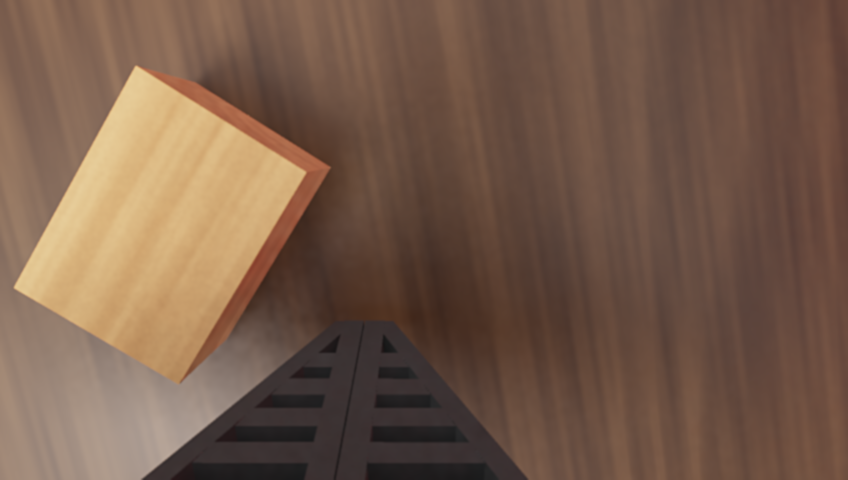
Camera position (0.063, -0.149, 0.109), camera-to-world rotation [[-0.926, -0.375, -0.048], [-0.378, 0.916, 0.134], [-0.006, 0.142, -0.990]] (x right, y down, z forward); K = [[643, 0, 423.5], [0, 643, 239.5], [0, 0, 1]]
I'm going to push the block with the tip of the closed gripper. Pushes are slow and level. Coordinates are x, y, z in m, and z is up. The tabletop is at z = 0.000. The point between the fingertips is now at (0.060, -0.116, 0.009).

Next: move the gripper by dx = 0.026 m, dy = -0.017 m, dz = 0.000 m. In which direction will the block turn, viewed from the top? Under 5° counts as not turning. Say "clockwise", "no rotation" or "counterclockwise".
counterclockwise

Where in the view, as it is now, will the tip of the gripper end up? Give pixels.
(248, 181)

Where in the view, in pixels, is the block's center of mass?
(187, 221)

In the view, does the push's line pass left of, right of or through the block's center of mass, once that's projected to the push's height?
Right of it
